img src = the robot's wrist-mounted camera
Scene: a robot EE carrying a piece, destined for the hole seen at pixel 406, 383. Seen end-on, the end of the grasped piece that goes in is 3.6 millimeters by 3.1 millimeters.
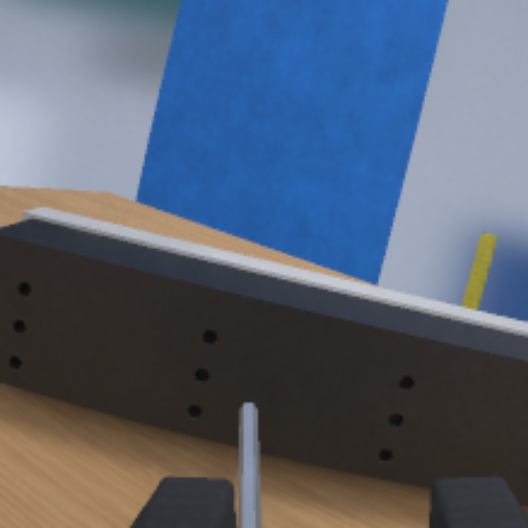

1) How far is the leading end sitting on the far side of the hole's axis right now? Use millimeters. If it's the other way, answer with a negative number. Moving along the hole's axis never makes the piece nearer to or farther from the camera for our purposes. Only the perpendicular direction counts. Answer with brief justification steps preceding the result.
Leading end at [248, 409], hole at [406, 383]
Gap along the axis ≈ 40.8 mm
Pushed straight in, it lands at [266, 352]
Its miss has a component of 33.8 px nearer to the camera
Scale that way ≈ 3.67 px/mm
Offset = 33.8 / 3.67 = 9.2 mm
Answer: -9.2
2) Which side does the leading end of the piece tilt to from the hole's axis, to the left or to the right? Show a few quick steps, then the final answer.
Leading end at [248, 409]
30 mm back along its center line: [248, 476]
If it were straight, that would be at [229, 474]
The difference has a component of 19.5 px to the right
At about 5.98 px/mm, that's 19.5 / 5.98 = 3.3 mm
Its back end leans asin(3.3 / 30) = 6° that way, so its leading end points to the left
Answer: left
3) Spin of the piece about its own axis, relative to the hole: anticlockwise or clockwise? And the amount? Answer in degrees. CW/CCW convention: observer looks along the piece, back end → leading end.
Hard to tell from this view: somewhere between 13° clockwise and 30° anticlockwise. I'd look again from closer, or from another side.
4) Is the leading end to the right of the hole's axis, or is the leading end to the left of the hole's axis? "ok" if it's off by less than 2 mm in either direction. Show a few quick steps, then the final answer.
Leading end at [248, 409], hole at [406, 383]
Gap along the axis ≈ 40.8 mm
Pushed straight in, it lands at [266, 352]
Its miss has a component of 140.6 px to the left
Scale that way ≈ 3.88 px/mm
Offset = 140.6 / 3.88 = 36.2 mm
Answer: left
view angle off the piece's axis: 22°
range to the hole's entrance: 19.1 cm
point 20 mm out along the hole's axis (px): [415, 411]
